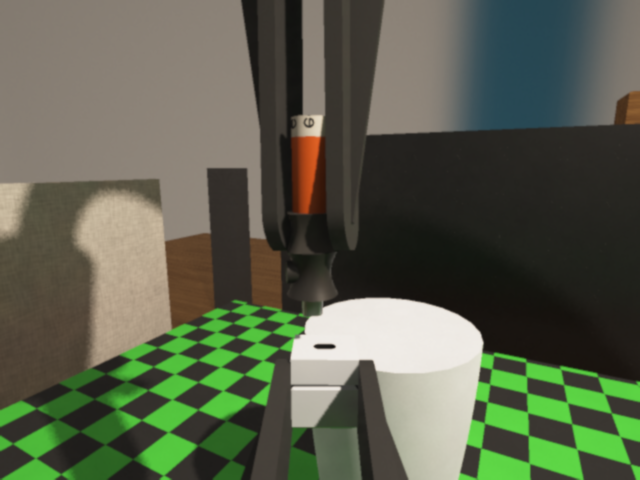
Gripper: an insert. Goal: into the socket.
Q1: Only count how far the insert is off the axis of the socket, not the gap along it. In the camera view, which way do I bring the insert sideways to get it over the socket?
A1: To the right

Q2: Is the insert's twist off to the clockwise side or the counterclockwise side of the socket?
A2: counterclockwise

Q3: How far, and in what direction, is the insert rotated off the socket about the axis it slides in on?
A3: 11 degrees counterclockwise

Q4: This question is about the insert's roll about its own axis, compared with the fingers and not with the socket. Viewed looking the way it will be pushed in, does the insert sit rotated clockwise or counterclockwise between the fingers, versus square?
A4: counterclockwise
